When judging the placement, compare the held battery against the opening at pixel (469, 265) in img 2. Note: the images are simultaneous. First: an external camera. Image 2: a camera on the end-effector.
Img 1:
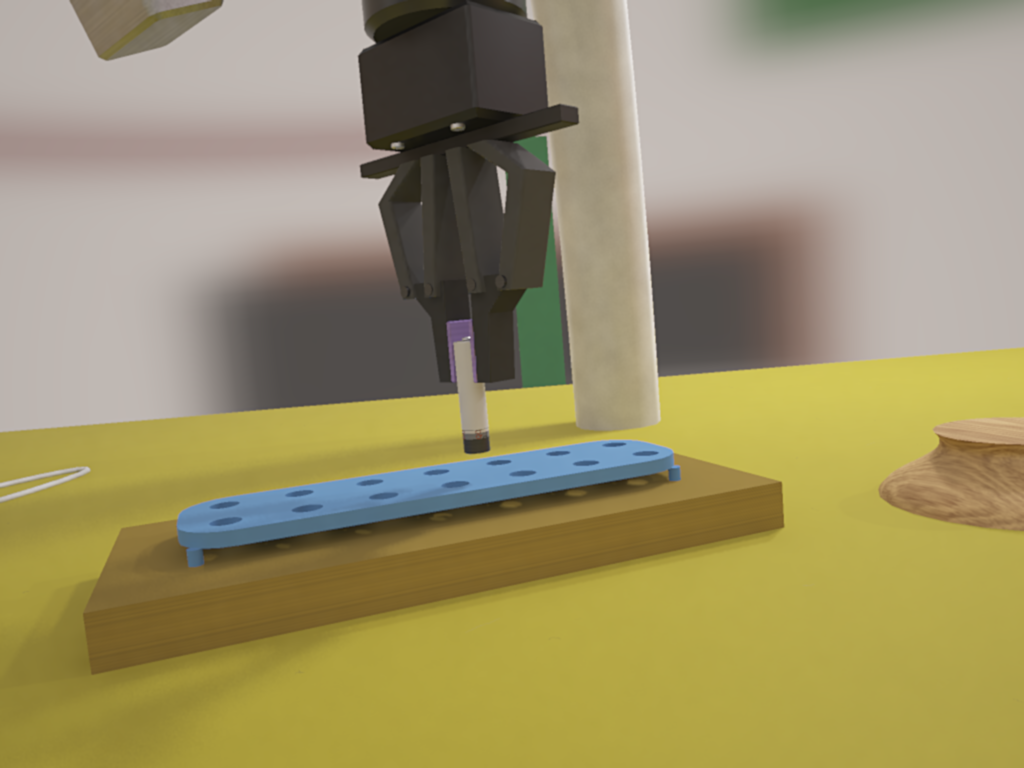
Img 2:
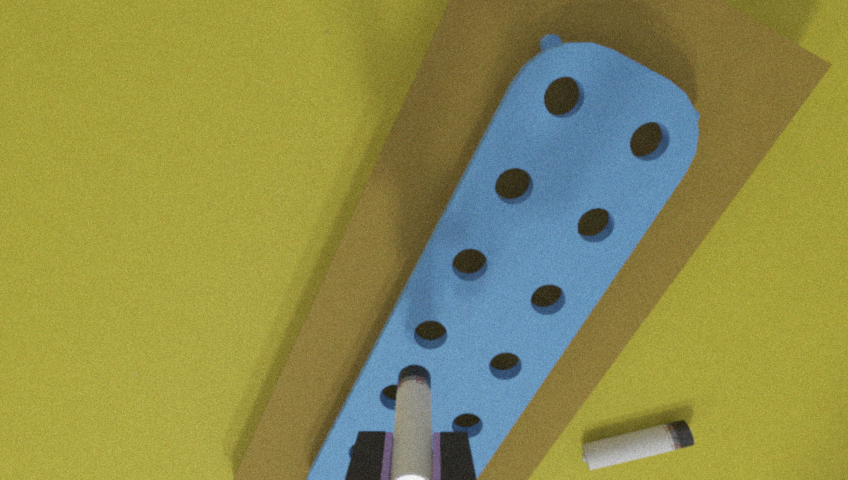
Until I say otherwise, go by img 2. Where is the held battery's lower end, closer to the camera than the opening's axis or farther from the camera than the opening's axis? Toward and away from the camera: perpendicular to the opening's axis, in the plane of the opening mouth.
Farther
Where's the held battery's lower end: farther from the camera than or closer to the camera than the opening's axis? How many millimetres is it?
33.2 mm farther
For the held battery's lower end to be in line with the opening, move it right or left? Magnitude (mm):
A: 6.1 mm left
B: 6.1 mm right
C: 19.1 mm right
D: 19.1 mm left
C
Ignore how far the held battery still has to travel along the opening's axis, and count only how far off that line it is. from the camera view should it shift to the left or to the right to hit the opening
to the right
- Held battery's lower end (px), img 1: (477, 451)
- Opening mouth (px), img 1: (383, 495)
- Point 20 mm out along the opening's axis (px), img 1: (378, 444)
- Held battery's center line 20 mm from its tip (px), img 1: (472, 401)
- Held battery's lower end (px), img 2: (414, 377)
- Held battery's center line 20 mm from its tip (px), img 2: (413, 421)
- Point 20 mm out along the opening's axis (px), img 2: (475, 295)
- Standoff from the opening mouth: 11.6 mm
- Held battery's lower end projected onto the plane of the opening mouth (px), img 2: (415, 356)
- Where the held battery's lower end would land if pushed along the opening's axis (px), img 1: (479, 480)
